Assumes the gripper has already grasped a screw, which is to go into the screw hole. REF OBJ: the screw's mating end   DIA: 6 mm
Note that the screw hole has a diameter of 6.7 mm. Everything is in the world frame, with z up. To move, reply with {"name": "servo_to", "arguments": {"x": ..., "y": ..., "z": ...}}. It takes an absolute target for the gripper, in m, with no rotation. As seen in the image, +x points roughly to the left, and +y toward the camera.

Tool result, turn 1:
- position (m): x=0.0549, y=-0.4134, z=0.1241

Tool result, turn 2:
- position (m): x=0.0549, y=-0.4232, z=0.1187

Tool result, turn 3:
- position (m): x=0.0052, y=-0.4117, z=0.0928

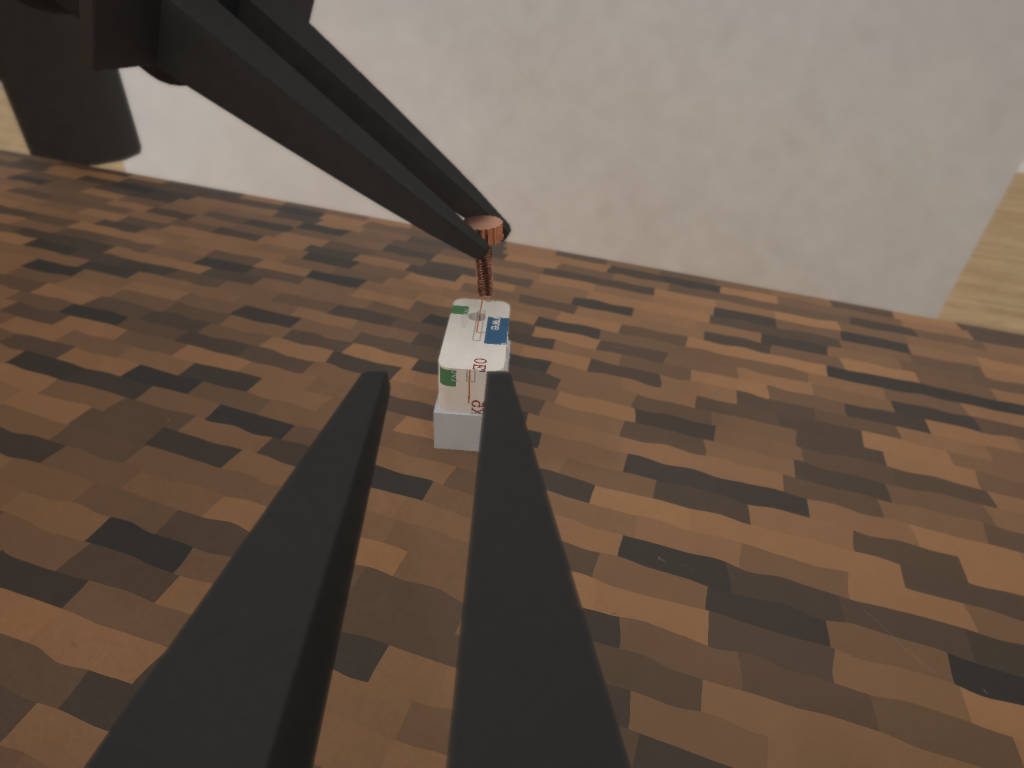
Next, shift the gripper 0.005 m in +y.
{"name": "servo_to", "arguments": {"x": 0.0052, "y": -0.4067, "z": 0.0928}}

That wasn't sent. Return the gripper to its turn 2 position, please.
{"name": "servo_to", "arguments": {"x": 0.0549, "y": -0.4232, "z": 0.1187}}
